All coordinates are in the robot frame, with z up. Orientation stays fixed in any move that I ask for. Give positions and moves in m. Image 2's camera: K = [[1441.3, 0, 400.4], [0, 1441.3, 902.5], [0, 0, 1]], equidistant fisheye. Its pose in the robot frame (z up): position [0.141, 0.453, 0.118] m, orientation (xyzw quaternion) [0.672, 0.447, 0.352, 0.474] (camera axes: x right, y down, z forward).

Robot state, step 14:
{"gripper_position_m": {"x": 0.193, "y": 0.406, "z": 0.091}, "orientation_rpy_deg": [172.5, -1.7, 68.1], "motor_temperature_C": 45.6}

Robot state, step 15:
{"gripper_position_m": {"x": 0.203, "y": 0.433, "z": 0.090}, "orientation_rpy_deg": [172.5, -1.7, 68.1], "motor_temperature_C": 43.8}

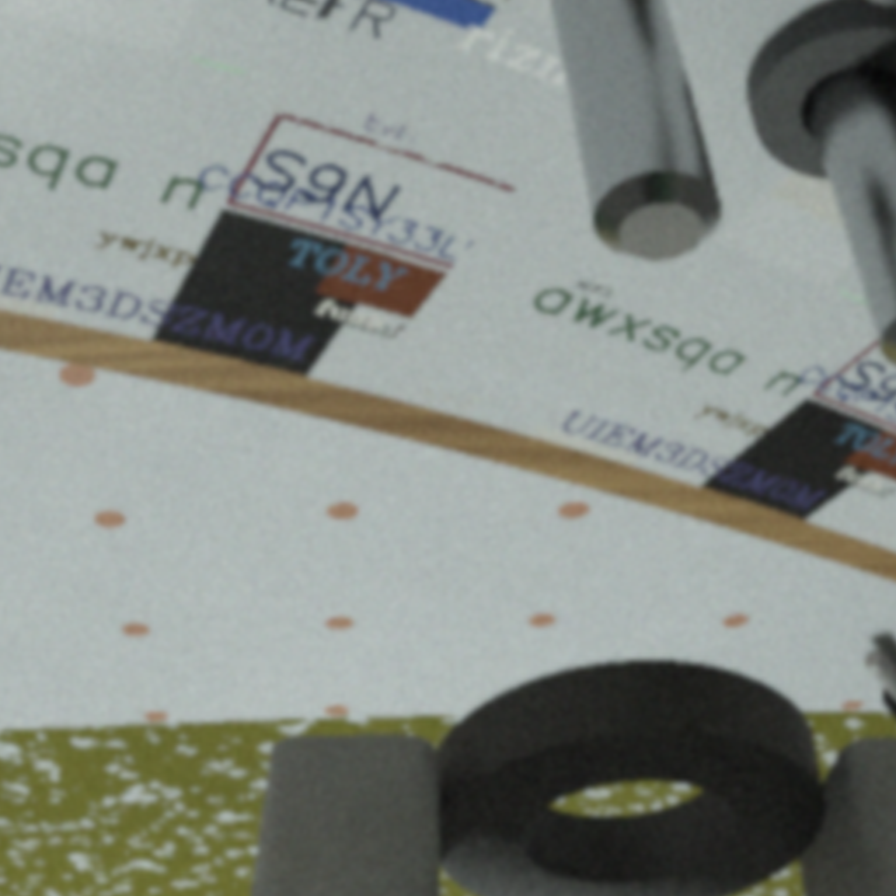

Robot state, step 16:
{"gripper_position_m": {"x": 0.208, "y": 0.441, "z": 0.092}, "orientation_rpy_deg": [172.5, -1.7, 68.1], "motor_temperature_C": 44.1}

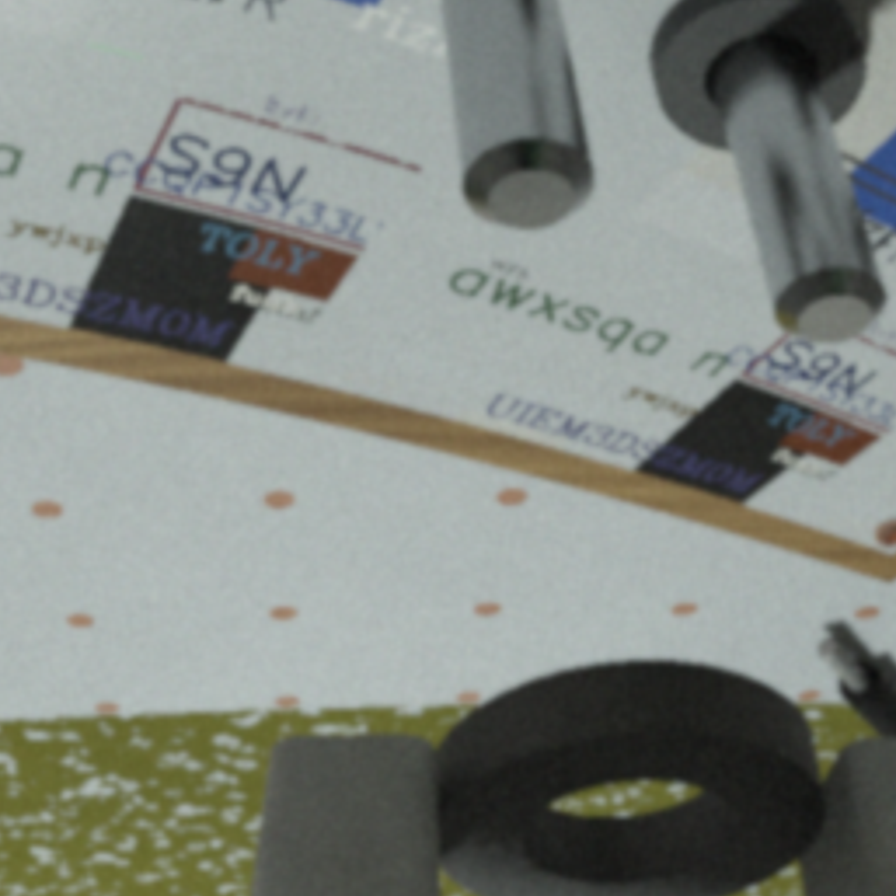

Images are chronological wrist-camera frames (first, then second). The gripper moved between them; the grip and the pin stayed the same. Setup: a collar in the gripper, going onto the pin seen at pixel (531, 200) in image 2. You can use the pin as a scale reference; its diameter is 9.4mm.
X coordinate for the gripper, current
0.208
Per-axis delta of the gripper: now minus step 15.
{"x": 0.005, "y": 0.008, "z": 0.002}
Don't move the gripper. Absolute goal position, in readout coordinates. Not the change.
{"x": 0.208, "y": 0.441, "z": 0.092}
